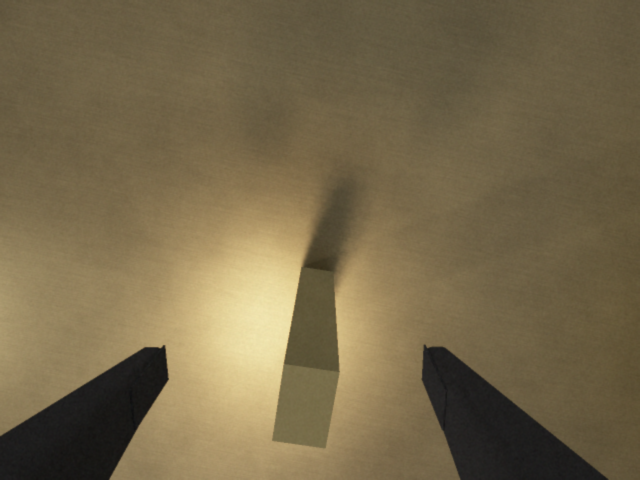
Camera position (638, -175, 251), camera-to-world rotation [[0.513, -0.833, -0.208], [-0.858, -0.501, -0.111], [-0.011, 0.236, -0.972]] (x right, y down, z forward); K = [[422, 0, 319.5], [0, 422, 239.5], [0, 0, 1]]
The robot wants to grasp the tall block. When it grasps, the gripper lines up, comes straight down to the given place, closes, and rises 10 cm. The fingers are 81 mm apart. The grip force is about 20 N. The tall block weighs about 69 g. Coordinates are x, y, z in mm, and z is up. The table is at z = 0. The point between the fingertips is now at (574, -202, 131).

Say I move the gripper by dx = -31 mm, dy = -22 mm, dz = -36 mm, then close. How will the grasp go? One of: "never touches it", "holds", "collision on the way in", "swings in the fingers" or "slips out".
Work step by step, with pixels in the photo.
Open fingertips: (213, 399) and (406, 399)
Their height above the table: 95 mm
Way in: clear.
The fingers overlap it by 21 mm from their tips.
Width at the pads: 21 mm
Once gripped, the pads press on it head-on.
Weight: about 69 g
Center of mass: (310, 335), 12 mm horizontally from the middle of where it's gripped
The pads can hold that.
Answer: holds
